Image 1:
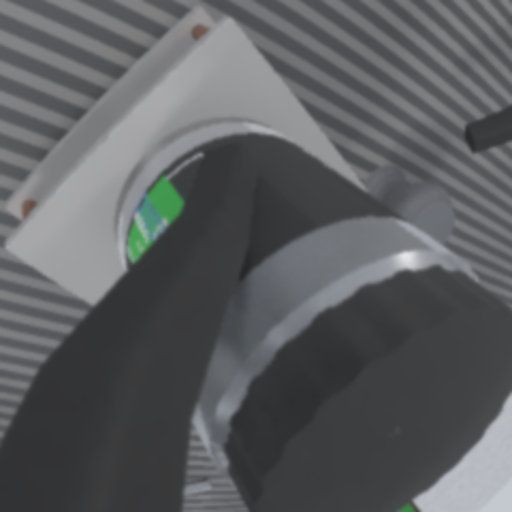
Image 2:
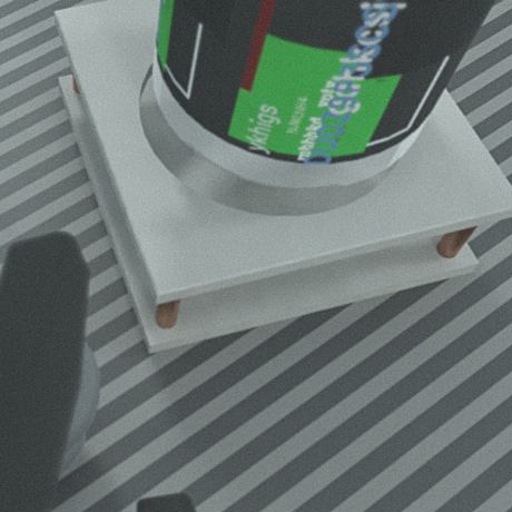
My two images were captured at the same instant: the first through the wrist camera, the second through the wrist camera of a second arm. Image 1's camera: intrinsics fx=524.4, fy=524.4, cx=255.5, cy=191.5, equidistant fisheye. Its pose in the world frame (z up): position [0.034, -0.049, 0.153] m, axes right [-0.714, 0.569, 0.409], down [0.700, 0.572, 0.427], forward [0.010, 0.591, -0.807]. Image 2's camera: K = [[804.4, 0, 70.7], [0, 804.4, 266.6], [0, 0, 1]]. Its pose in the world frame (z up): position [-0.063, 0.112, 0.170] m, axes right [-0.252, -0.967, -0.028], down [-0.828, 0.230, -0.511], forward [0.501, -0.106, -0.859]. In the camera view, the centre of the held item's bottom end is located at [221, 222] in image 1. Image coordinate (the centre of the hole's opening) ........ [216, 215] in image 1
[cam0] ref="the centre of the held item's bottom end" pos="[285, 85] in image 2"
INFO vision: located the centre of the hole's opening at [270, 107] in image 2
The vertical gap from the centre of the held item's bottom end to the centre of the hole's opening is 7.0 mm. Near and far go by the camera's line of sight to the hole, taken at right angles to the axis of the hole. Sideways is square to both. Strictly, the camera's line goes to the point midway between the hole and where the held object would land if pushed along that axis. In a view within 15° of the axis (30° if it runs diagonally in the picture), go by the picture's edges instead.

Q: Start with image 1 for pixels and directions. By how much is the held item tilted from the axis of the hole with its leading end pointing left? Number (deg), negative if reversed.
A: 1
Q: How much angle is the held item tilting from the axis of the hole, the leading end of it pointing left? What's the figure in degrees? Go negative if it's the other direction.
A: 1
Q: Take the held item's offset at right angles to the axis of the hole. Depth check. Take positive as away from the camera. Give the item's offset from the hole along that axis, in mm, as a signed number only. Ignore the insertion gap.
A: -2.1
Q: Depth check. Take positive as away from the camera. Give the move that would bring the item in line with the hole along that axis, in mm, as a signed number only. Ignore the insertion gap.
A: +2.1
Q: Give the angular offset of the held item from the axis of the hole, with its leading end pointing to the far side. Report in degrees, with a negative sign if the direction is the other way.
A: 1
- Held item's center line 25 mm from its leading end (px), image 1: [259, 268]
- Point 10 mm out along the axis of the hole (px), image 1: [229, 232]
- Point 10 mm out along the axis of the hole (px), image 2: [279, 76]
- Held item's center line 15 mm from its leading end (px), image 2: [302, 35]
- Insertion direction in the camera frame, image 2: [0.03, 0.51, 0.86]
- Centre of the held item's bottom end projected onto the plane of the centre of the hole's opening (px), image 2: [279, 106]
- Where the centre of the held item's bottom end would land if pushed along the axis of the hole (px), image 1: [213, 211]
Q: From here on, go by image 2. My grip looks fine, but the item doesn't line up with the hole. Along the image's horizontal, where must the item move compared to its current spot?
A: To the left of it.
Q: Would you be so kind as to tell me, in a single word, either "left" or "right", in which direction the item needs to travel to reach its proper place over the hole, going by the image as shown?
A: left
